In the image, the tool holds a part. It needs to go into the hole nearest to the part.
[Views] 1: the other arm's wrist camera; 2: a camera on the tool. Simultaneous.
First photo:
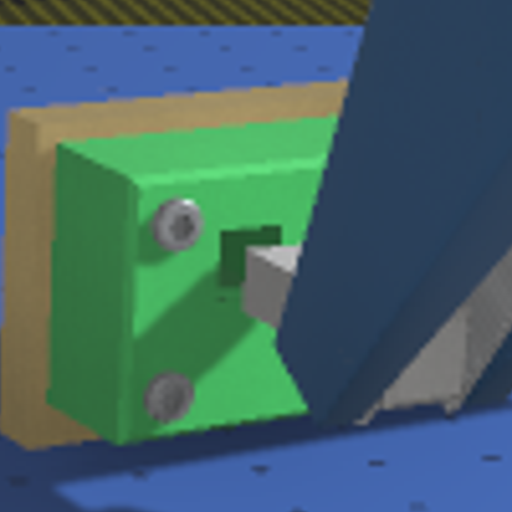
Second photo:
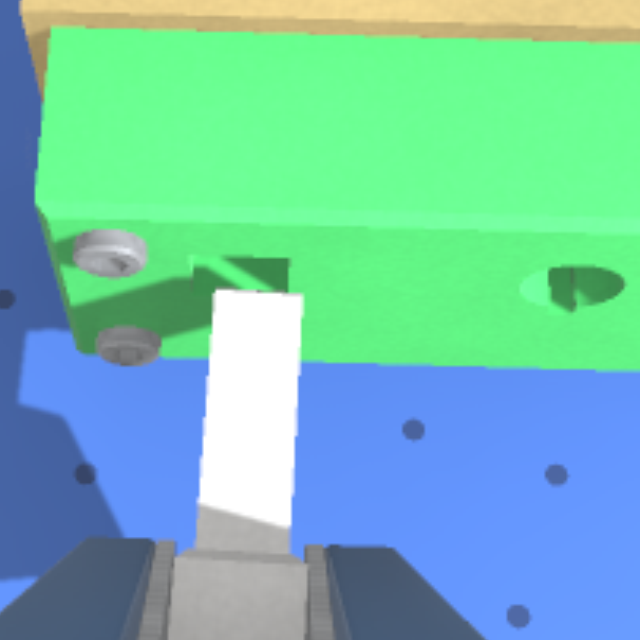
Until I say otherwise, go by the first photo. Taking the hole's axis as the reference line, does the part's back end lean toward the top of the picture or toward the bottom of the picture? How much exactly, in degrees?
Down, 1 deg

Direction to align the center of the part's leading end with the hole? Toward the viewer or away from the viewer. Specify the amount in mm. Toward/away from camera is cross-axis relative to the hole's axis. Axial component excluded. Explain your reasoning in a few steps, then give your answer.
The first photo: leading end at [270, 276], hole at [249, 262]
The second photo: leading end at [258, 306], hole at [239, 277]
Let g be the gap along the axis, d the offset away from the first photo's camera, and s the offset downward in the first photo
s ≈ 0.4 mm
In the first photo it looks 2.8 mm out along the axis: 0.61 g + 0.79 d = 2.8
In the second photo it looks 2.3 mm out along the axis: 0.91 g + 0.18 d + 0.37 s = 2.3
Solving: g = 2.0 mm, d = 2.0 mm
=> Toward, 2.0 mm

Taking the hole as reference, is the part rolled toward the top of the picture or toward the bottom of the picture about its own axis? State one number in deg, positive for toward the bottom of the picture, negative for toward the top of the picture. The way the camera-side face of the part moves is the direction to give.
-1

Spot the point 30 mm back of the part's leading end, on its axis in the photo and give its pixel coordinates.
[421, 355]

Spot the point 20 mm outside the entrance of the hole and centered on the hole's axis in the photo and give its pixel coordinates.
[351, 312]

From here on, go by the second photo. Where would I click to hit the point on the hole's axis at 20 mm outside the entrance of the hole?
[230, 511]

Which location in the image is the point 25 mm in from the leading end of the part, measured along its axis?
[238, 605]

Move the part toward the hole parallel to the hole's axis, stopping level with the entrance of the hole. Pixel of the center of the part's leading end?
[259, 284]

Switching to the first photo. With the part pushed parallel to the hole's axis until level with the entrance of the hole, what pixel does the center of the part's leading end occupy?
[260, 272]

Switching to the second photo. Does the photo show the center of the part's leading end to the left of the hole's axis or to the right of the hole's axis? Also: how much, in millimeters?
Right, 1.7 mm

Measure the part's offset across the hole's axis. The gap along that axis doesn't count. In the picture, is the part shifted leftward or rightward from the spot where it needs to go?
It's shifted rightward.

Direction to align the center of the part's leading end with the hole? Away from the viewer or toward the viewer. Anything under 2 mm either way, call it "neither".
neither
